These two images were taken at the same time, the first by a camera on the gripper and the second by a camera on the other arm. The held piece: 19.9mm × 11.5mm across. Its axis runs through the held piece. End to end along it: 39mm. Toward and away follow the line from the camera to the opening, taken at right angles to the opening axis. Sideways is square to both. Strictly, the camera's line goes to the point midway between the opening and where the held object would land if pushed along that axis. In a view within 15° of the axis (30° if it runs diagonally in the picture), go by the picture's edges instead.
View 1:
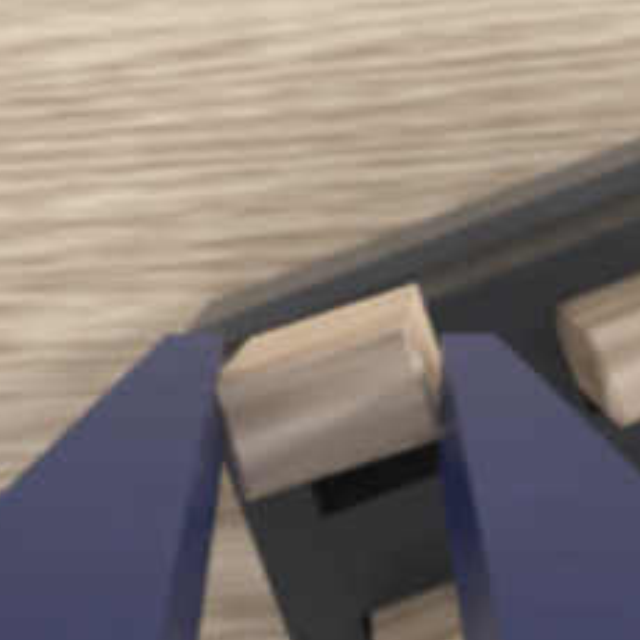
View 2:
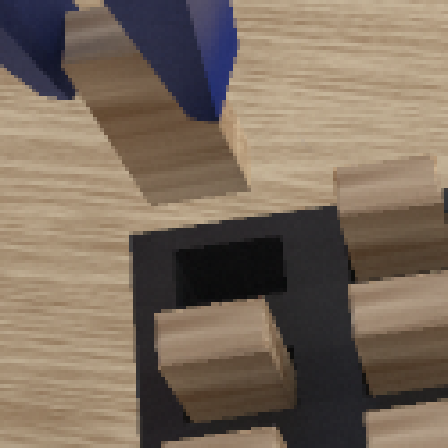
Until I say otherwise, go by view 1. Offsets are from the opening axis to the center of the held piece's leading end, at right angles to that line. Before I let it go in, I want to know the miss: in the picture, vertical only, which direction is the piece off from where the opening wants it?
Up
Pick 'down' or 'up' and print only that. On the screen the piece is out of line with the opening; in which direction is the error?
up
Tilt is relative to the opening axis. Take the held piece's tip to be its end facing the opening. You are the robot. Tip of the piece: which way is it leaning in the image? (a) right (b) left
a
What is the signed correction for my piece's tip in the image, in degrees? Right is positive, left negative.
-4°
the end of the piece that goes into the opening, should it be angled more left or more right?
left
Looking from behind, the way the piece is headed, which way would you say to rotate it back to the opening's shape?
Counterclockwise.
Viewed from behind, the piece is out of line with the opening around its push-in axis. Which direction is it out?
Clockwise
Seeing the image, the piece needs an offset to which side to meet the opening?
The right
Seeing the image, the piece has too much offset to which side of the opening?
The left
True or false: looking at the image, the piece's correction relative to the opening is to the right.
True
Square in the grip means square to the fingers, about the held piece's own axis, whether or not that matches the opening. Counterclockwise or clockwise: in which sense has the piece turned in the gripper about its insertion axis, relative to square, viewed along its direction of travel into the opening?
Counterclockwise
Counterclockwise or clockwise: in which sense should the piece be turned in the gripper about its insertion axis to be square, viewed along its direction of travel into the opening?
Clockwise
